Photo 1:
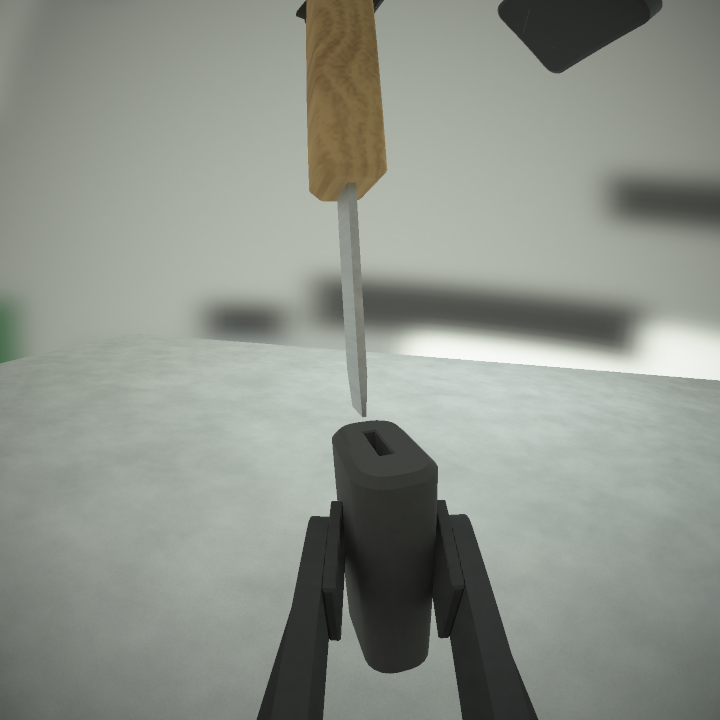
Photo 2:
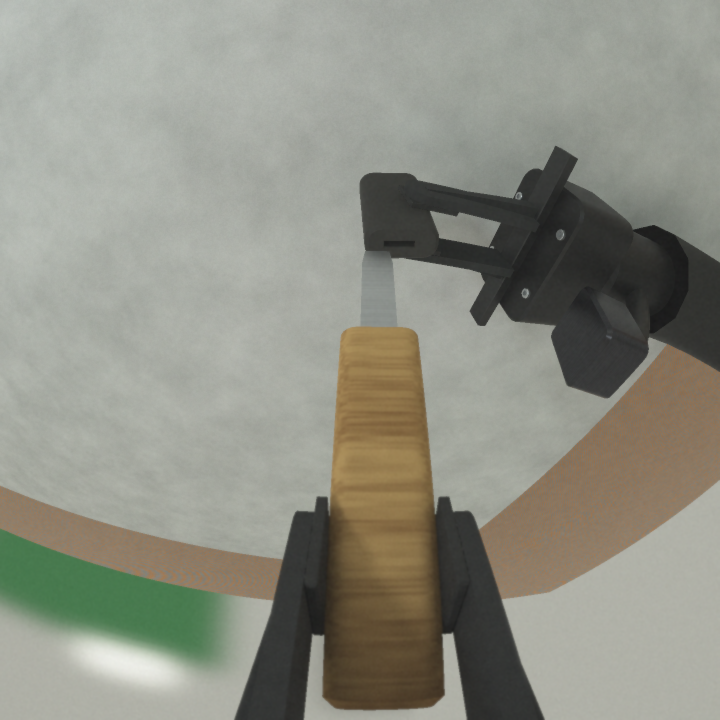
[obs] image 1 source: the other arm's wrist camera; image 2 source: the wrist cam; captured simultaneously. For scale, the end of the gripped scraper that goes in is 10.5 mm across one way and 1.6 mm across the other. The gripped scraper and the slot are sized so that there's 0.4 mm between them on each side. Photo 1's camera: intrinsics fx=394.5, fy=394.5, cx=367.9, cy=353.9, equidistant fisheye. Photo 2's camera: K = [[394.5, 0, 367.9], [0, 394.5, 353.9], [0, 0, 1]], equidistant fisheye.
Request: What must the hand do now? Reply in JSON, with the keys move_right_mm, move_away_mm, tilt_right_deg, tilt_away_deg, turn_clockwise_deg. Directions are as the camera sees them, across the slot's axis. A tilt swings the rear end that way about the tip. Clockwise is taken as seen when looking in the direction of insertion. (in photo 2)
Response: {"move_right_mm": 8.5, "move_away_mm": 0.5, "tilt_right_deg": 3, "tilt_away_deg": 1, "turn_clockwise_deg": 0}
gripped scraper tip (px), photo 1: (359, 411)
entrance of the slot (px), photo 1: (377, 441)
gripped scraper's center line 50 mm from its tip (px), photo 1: (344, 162)
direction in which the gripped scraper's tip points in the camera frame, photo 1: [0.06, 0.99, 0.13]
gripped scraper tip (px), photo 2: (377, 251)
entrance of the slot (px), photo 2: (399, 244)
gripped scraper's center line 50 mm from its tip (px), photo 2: (379, 354)
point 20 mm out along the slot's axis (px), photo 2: (406, 276)
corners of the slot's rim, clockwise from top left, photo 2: (384, 241), (415, 241), (414, 246), (383, 247)
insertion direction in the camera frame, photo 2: [-0.05, -0.74, 0.67]
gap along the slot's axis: 3.4 mm
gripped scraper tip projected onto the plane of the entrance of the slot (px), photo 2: (376, 246)
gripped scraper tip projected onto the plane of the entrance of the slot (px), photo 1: (359, 427)
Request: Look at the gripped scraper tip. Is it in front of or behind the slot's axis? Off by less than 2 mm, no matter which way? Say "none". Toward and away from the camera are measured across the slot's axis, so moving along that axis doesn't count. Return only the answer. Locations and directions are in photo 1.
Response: behind
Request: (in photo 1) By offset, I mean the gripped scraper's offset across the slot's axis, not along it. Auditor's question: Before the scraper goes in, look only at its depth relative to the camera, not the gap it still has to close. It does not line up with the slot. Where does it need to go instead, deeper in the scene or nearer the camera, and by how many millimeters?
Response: Nearer the camera, 7.9 mm
